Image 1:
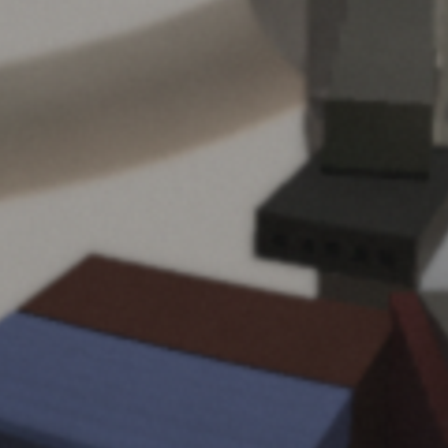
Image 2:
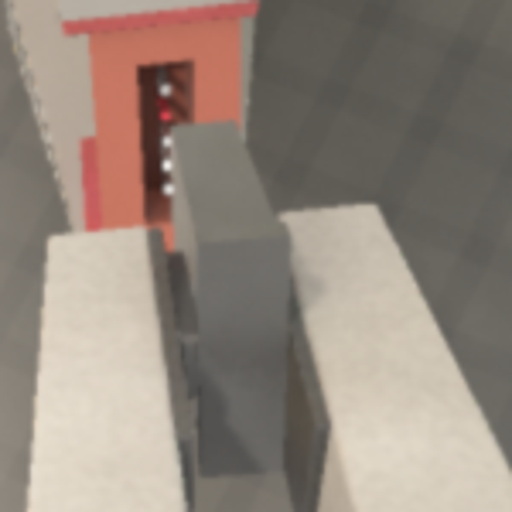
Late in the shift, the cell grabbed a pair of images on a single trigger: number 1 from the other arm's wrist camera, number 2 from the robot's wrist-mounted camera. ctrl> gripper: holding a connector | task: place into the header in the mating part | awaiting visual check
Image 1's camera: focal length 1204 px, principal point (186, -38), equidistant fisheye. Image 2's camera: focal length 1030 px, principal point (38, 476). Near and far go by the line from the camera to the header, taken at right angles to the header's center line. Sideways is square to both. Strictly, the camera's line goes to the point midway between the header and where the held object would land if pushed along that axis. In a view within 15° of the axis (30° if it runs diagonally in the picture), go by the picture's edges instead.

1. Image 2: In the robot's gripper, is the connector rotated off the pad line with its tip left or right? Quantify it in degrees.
Right, 1°
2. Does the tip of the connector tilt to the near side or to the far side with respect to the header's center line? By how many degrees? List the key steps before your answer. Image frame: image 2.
If it were straight, the connector would be seen about 23° from end-on
It's seen about 23° from end-on
Its rear end leans 23 - 23 = 0°
Answer: 0°
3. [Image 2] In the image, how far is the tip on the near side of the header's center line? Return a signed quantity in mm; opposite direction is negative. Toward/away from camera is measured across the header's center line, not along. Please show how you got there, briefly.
Image 2: tip at (203, 216), header at (168, 146)
Image 1: tip at (332, 249), header at (236, 365)
Let g be the gap along the axis, d the offset away from image 2's camera, and s the offset to the right in image 2
s ≈ 1.6 mm
In image 2 it looks 6.1 mm out along the axis: 0.33 g + 0.95 d - 0.02 s = 6.1
In image 1 it looks 13.3 mm out along the axis: 0.59 g - 0.29 d + 0.75 s = 13.3
Solving: g = 20.2 mm, d = -0.6 mm
Answer: 0.6
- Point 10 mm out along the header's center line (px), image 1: (283, 310)
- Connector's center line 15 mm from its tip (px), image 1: (379, 193)
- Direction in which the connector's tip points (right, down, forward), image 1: [-0.42, 0.17, -0.89]
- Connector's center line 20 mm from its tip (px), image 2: (233, 333)
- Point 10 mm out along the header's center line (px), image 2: (176, 182)
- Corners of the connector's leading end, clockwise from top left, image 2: (169, 124), (234, 118), (234, 299), (175, 304)
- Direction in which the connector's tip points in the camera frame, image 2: [0.03, -0.59, 0.81]
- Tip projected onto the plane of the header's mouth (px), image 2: (182, 136)
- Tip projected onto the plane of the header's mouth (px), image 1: (246, 351)
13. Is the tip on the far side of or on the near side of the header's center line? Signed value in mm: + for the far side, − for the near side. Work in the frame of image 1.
-1.6
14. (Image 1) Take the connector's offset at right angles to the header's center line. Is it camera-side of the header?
Yes.
